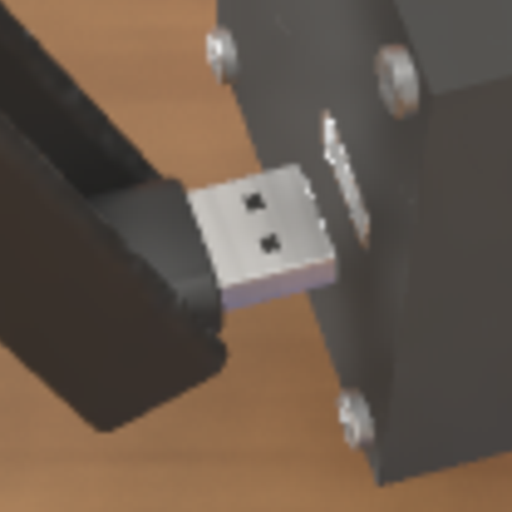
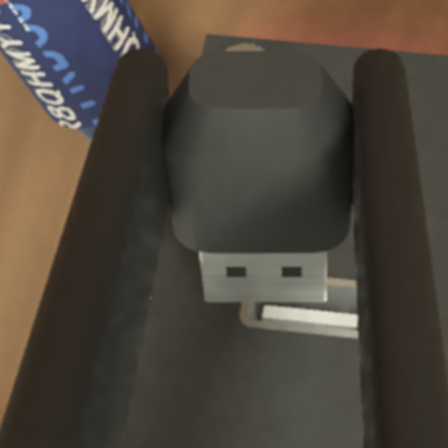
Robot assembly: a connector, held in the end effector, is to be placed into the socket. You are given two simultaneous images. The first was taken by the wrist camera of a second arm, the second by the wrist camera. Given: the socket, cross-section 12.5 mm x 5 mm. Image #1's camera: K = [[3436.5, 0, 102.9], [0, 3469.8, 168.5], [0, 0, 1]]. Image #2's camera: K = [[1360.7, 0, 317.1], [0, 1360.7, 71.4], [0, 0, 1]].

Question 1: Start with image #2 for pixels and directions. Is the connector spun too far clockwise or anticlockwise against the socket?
anticlockwise
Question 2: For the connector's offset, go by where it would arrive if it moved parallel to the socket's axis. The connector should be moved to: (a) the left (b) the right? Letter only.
b
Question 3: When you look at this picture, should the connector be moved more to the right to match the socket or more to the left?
right
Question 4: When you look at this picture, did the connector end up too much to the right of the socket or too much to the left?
left
